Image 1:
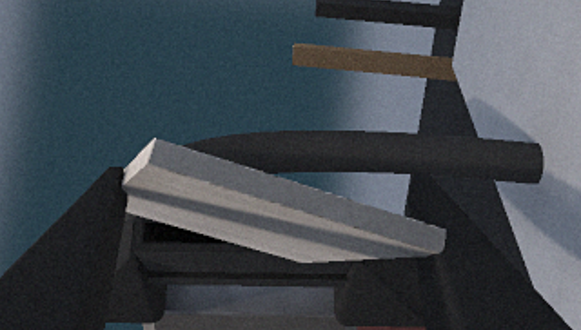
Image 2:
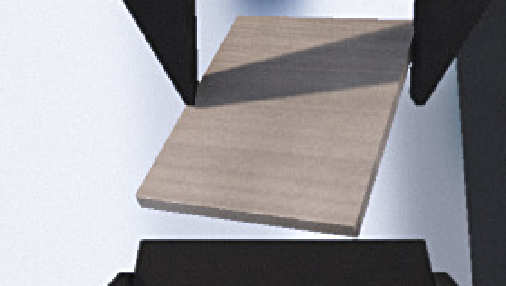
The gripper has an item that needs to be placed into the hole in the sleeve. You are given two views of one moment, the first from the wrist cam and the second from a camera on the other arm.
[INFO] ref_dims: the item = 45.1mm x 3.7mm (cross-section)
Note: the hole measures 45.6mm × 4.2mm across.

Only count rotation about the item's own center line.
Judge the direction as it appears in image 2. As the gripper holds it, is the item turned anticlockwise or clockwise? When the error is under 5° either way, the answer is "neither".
Anticlockwise
